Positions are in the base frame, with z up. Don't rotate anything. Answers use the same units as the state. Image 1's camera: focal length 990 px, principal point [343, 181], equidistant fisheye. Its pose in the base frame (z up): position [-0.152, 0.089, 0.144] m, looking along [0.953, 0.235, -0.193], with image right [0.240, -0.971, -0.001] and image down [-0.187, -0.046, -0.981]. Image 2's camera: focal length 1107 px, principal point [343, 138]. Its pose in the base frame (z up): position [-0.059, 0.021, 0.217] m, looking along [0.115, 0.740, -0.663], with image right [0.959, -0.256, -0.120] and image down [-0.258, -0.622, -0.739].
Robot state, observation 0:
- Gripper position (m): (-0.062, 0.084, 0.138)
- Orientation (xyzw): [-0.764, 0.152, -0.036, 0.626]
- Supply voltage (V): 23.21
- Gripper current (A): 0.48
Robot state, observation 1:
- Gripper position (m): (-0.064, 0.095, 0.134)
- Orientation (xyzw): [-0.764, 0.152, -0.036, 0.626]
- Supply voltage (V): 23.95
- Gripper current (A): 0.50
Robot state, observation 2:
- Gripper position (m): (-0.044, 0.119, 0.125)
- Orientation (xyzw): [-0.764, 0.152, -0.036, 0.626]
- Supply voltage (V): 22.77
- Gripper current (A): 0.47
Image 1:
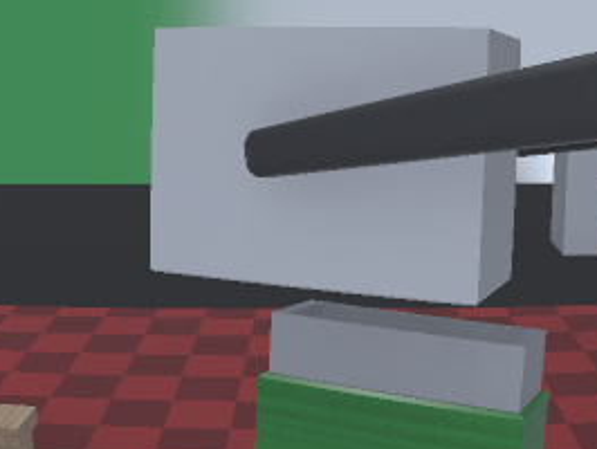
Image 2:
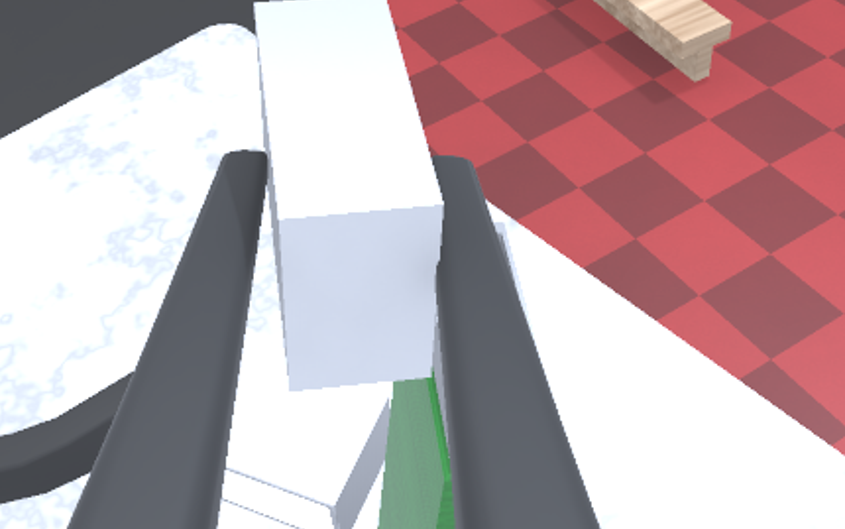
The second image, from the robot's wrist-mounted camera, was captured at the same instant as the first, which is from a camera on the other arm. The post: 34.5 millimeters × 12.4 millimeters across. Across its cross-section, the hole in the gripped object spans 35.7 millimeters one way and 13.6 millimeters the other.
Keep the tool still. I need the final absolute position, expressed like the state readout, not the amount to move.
(-0.044, 0.119, 0.125)
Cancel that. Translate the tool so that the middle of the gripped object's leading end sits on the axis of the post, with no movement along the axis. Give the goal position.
(-0.026, 0.112, 0.122)
